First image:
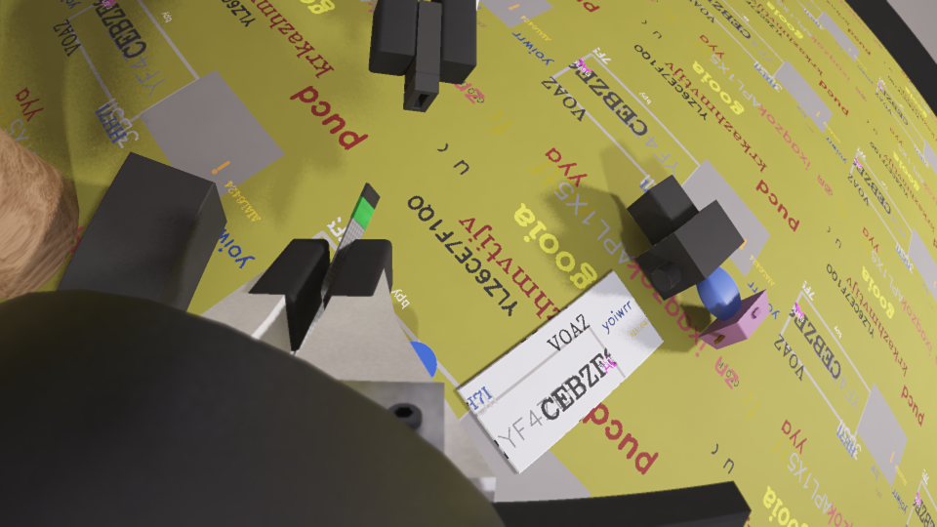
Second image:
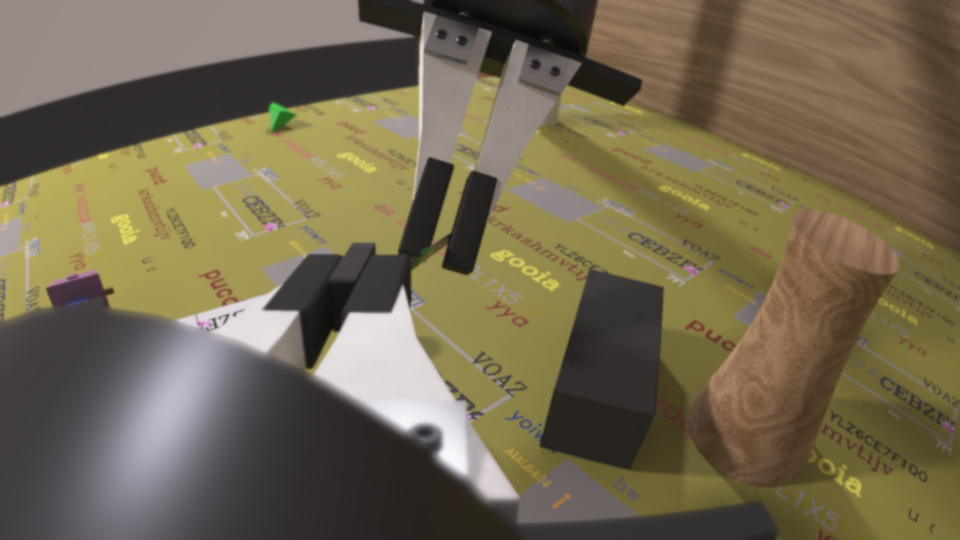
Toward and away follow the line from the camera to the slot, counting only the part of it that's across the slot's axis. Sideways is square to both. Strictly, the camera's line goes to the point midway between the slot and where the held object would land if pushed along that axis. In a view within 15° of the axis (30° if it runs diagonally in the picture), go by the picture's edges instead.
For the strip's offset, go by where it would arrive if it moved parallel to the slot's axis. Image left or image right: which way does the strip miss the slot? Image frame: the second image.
Image right
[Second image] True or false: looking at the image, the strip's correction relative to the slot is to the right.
False
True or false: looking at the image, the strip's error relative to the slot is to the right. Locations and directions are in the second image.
True
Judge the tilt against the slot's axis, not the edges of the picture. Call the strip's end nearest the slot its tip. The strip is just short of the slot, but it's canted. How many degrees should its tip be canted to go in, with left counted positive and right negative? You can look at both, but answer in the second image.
-19°
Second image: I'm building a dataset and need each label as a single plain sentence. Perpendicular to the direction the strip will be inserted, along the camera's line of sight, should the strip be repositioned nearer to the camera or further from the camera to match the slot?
It should be repositioned nearer to the camera.
